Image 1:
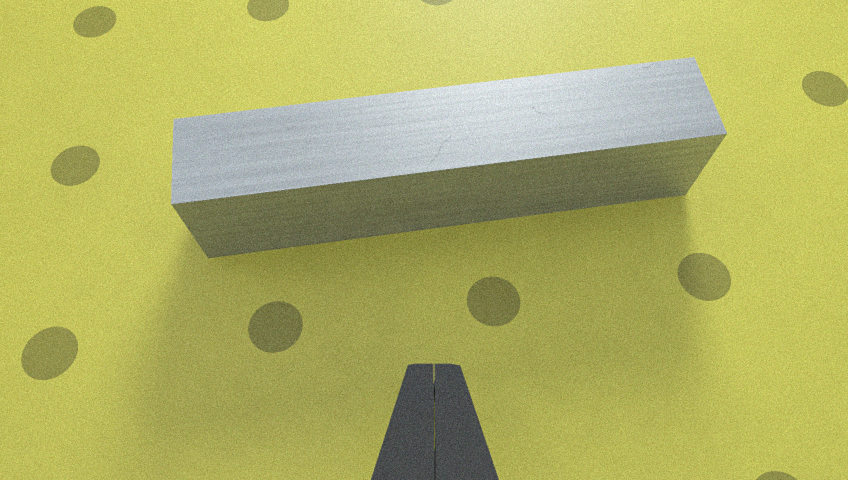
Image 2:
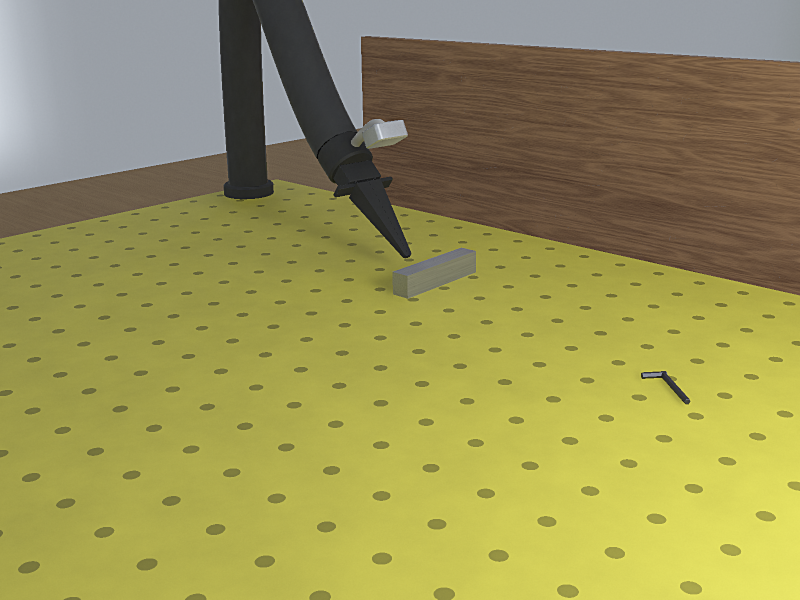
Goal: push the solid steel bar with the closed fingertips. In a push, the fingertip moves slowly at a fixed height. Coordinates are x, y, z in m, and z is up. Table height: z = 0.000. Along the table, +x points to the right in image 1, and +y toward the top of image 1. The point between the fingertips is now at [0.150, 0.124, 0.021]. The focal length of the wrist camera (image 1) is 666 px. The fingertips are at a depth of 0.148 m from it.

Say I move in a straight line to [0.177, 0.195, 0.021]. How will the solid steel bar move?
It slides, and turns counterclockwise by about 15° (seen from above).

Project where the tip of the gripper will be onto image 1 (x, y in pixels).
[530, 117]

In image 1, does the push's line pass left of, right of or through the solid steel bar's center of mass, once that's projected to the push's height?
Right of it
